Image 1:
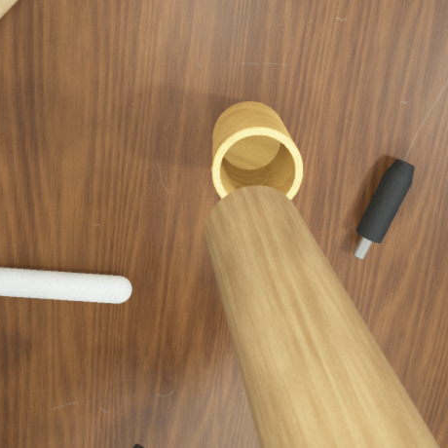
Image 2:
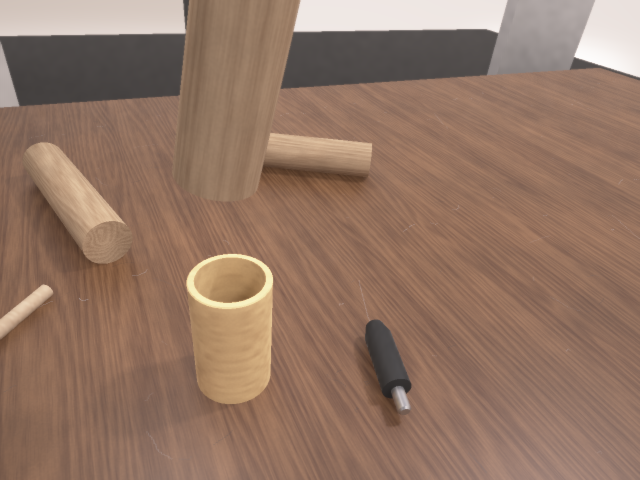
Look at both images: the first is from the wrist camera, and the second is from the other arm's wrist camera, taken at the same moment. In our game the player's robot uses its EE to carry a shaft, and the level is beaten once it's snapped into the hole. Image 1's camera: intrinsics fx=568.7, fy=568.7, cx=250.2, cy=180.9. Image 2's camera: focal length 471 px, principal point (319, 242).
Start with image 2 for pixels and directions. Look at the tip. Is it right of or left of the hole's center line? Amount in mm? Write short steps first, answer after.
Tip at (216, 177), hole at (230, 278)
Gap along the axis ≈ 43.3 mm
Pushed straight in, it lands at (222, 287)
Its miss has a component of 8.6 px left
Scale that way ≈ 2.85 px/mm
Offset = 8.6 / 2.85 = 3.0 mm
Answer: 3.0 mm left
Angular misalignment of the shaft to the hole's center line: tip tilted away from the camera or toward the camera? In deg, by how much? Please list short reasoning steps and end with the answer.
If it were straight, the shaft would be seen about 63° from end-on
It's seen about 59° from end-on
Its rear end leans 63 - 59 = 4° toward the camera, so its tip points away from the camera
Answer: 4 degrees away
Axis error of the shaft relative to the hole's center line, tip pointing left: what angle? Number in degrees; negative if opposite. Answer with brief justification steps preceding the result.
Tip at (216, 177)
30 mm back along its center line: (232, 80)
If it were straight, that would be at (210, 75)
The difference has a component of 21.1 px right
At about 3.86 px/mm, that's 21.1 / 3.86 = 5.5 mm
Its rear end leans asin(5.5 / 30) = 11° that way, so its tip points left
Answer: 11
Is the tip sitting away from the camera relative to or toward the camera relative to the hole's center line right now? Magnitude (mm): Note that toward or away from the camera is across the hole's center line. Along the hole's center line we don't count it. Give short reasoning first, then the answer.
Image 2: tip at (216, 177), hole at (230, 278)
Image 1: tip at (252, 229), hole at (257, 172)
Let g be the gap along the axis, d the offset away from image 2's camera, and s the offset to the right in image 2
s ≈ -3.0 mm
In image 2 it looks 30.7 mm out along the axis: 0.77 g + 0.63 d + 0.01 s = 30.7
In image 1 it looks 14.3 mm out along the axis: 0.29 g - 0.78 d + 0.55 s = 14.3
Solving: g = 43.4 mm, d = -4.3 mm
Answer: 4.3 mm toward
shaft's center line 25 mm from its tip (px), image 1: (275, 282)
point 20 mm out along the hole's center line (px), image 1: (262, 190)
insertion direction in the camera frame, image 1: [-0.06, -0.30, 0.95]
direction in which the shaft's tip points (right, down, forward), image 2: [-0.27, 0.77, 0.58]
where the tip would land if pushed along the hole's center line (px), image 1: (244, 180)
